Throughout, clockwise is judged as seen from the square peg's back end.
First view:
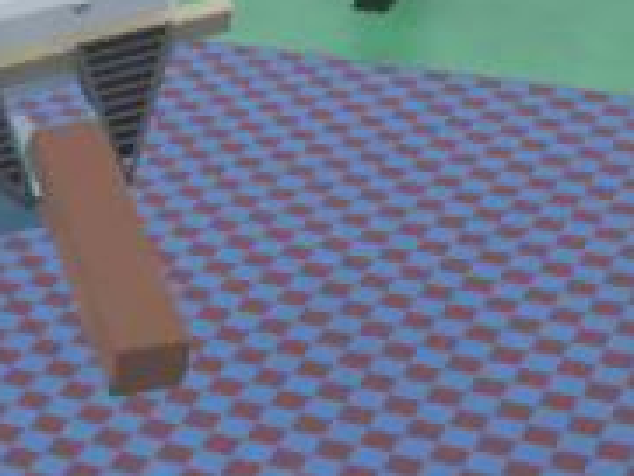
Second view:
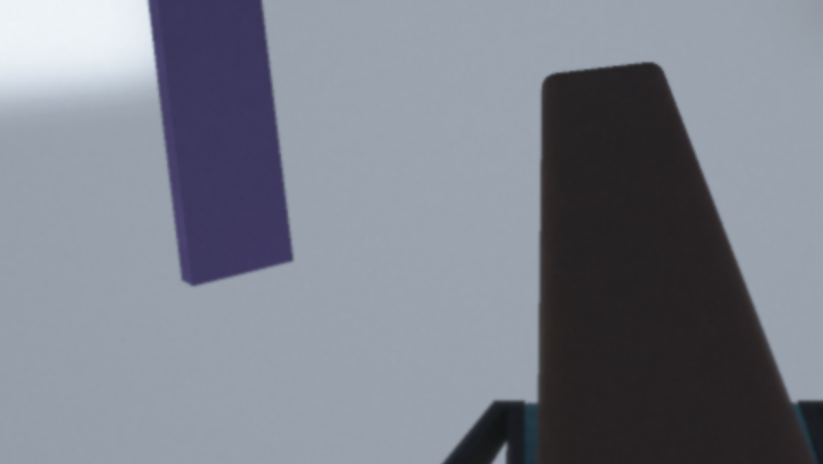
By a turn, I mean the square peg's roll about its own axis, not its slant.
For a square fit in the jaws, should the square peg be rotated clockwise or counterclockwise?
Clockwise
